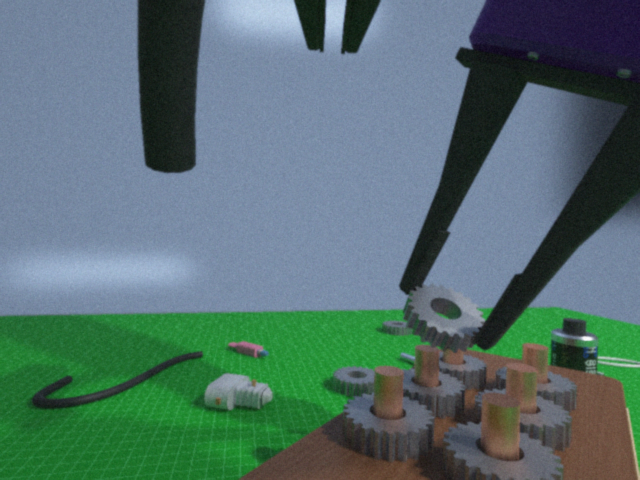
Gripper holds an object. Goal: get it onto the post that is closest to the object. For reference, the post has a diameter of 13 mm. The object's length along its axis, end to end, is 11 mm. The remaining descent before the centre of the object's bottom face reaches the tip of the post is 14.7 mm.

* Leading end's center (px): (439, 323)
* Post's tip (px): (427, 348)
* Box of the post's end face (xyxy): [415, 344, 439, 351]
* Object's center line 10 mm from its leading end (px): (445, 309)
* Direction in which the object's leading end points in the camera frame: [-0.15, 0.84, 0.53]
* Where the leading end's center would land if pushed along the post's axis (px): (438, 350)
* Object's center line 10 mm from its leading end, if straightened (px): (439, 305)
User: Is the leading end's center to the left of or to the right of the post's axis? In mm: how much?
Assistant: 6.0 mm right
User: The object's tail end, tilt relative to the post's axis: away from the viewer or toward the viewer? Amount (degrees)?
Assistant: 28.8° toward
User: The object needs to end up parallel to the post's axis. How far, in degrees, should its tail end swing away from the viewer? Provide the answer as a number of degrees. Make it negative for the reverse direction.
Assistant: +28.8
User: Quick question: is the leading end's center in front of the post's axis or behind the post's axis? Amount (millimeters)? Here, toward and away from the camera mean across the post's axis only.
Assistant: 1.8 mm in front
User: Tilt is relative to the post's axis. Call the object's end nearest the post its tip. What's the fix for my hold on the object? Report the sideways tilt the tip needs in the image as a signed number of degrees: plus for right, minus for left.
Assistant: 16.0°
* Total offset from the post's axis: 6.3 mm
